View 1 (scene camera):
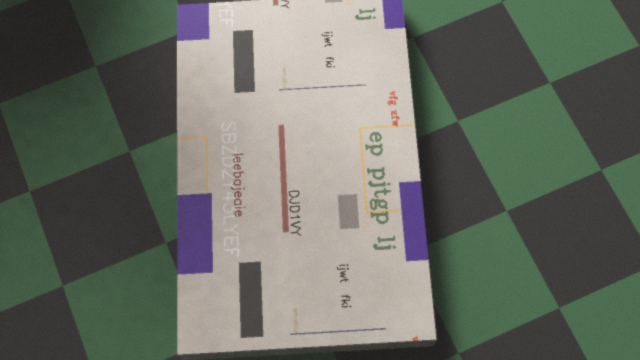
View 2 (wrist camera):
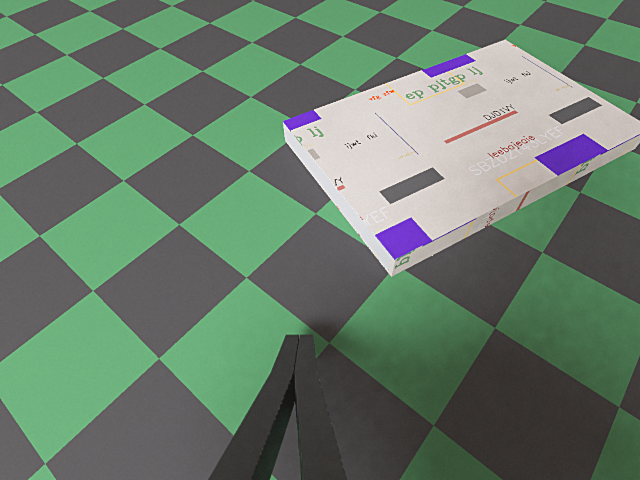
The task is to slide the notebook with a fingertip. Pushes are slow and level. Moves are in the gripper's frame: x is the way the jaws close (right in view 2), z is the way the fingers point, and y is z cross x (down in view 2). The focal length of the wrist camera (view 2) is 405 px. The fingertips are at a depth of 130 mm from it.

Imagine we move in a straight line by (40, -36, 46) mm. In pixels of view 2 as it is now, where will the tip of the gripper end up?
(406, 209)

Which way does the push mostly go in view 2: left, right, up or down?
up

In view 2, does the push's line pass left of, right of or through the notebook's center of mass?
Through it

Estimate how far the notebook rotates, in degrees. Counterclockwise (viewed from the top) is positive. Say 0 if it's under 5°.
0

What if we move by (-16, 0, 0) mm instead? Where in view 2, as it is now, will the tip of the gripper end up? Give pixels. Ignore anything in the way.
(251, 348)

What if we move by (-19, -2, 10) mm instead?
(245, 328)
